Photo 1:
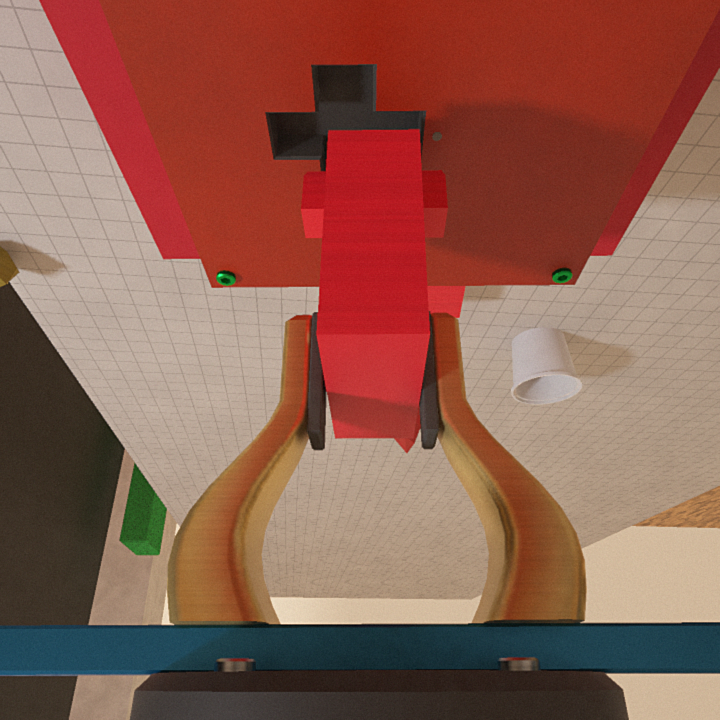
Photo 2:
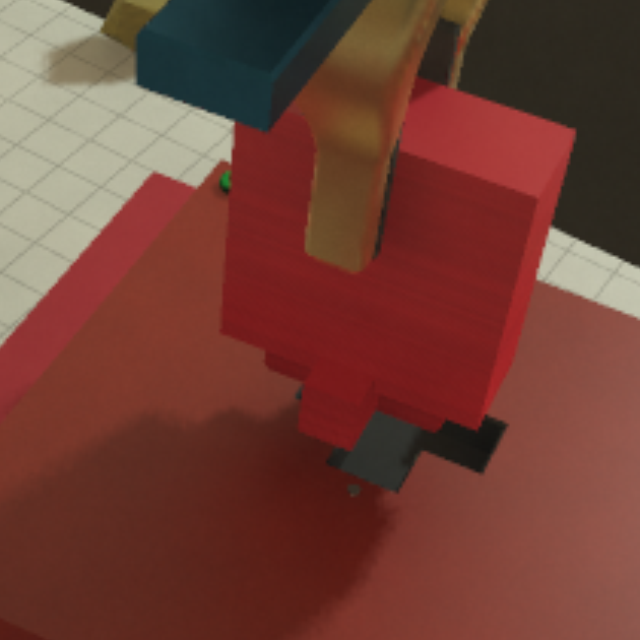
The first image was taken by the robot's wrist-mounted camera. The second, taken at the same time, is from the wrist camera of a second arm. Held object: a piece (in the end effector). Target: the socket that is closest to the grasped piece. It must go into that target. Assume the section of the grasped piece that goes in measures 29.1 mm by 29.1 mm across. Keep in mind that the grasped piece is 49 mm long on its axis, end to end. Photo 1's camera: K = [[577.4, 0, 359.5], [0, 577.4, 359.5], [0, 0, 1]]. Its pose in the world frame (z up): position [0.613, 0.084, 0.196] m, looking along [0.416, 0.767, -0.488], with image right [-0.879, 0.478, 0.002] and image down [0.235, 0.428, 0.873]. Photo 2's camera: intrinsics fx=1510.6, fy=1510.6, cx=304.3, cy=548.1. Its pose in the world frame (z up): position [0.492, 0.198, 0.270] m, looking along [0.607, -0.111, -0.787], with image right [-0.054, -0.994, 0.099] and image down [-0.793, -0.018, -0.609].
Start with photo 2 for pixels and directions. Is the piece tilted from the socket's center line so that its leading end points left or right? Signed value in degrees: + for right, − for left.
0.6

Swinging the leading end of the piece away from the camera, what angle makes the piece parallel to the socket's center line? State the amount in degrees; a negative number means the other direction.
1.1

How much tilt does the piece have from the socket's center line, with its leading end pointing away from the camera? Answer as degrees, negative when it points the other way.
-1.1

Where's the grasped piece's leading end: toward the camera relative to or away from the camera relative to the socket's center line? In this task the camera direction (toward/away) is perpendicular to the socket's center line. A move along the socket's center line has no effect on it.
toward

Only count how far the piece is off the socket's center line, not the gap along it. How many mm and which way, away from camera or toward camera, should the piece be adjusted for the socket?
4.2 mm away from the camera.

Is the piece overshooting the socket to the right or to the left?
left

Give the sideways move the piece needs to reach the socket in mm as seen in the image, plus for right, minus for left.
+7.1 mm

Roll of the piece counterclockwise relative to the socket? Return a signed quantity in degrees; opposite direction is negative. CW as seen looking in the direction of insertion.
0.9
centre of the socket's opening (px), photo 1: [346, 136]
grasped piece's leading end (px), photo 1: [374, 185]
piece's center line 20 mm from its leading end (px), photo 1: [374, 260]
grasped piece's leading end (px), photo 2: [360, 383]
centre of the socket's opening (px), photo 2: [401, 410]
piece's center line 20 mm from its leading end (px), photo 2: [377, 285]
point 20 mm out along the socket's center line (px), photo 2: [421, 319]
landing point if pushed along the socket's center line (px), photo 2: [353, 420]
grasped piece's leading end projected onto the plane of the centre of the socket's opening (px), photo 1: [373, 158]
